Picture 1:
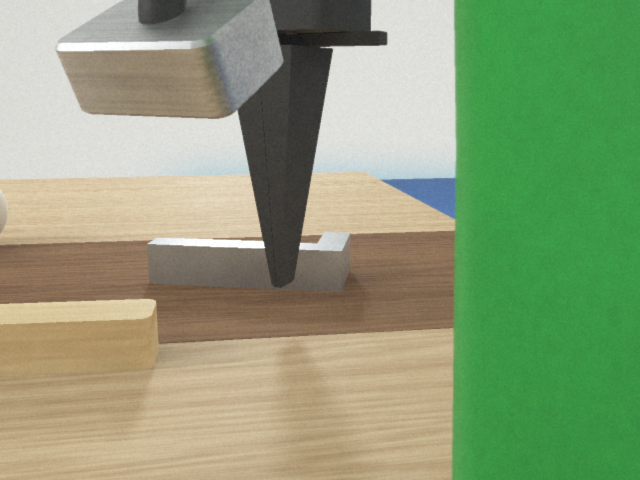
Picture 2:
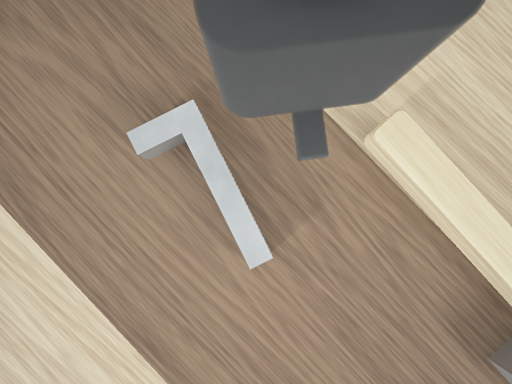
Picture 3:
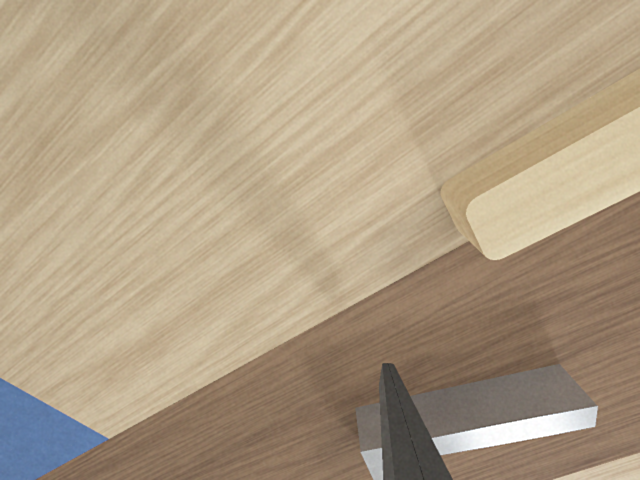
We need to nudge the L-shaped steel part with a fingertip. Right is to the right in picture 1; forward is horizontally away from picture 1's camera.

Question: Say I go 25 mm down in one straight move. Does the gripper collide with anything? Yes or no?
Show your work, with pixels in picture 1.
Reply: Path of the gripper's tip: (283, 284) to (283, 331)
Height above the table: 17 mm to -8 mm
After 18 mm, a finger hits the table at (285, 313).
Answer: Yes
